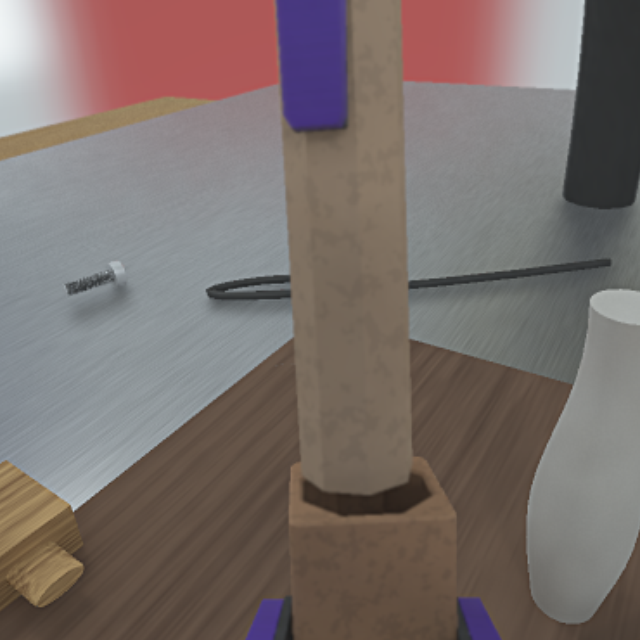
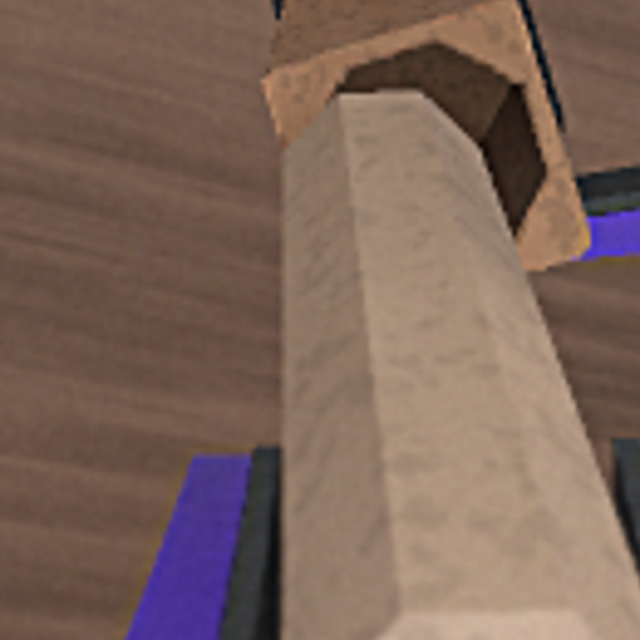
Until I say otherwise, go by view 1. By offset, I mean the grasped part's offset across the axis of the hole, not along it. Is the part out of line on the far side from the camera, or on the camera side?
On the far side from the camera, 4.7 mm.

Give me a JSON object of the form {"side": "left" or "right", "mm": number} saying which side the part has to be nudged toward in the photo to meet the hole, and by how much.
{"side": "right", "mm": 1.2}

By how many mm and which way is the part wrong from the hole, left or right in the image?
1.2 mm left

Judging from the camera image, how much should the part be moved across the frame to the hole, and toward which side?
1.2 mm toward the right

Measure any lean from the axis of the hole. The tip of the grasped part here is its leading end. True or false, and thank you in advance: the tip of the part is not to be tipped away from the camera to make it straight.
True

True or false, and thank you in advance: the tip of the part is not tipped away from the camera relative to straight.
False

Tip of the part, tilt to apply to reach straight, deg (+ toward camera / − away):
3°
